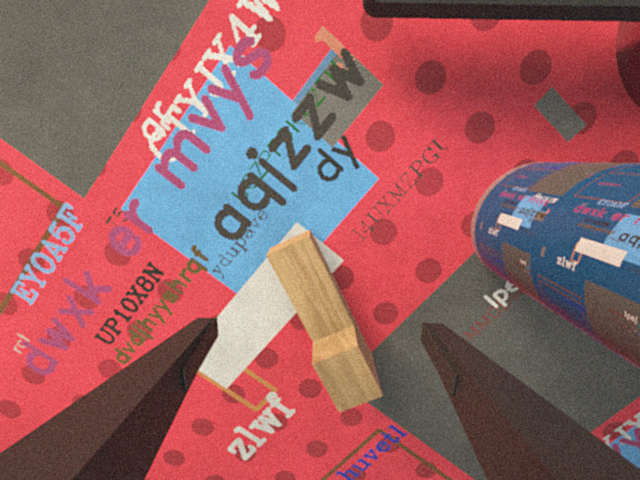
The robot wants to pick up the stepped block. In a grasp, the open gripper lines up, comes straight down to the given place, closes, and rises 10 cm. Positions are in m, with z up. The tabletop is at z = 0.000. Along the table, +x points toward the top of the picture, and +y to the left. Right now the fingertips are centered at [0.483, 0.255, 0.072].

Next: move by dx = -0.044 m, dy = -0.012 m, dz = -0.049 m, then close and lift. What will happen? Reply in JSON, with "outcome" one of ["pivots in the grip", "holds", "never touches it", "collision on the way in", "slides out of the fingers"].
{"outcome": "holds"}

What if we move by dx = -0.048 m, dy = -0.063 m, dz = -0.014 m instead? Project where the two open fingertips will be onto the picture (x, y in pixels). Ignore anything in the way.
[361, 395] and [528, 399]

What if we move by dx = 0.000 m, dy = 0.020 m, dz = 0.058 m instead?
[50, 462] and [416, 470]

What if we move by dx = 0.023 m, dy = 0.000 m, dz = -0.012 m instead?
[223, 265] and [416, 269]

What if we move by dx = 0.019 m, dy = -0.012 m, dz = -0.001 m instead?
[243, 283] and [452, 288]
